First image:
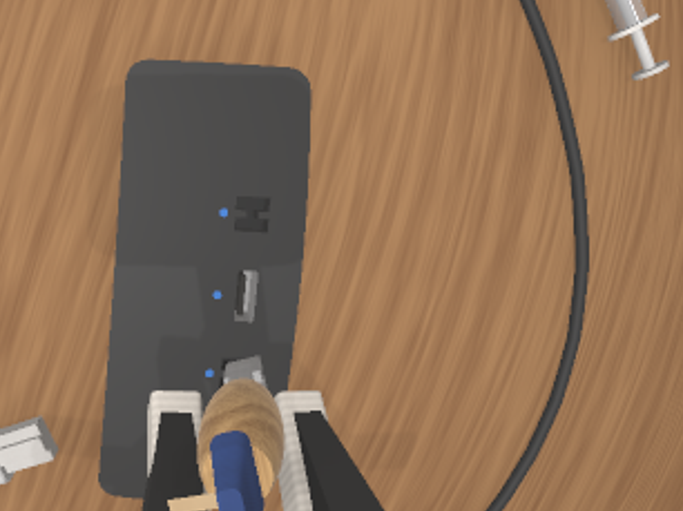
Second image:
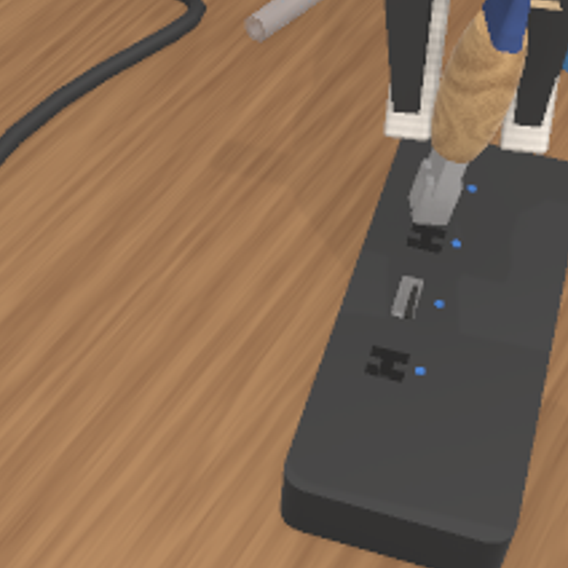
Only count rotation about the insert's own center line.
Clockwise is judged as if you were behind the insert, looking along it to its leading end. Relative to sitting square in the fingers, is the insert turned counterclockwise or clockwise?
counterclockwise
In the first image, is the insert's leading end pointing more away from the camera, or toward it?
away
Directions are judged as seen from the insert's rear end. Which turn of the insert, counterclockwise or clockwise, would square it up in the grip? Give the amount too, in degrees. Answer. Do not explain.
clockwise, 20°
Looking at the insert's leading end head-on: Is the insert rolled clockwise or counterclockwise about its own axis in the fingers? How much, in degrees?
clockwise, 20°
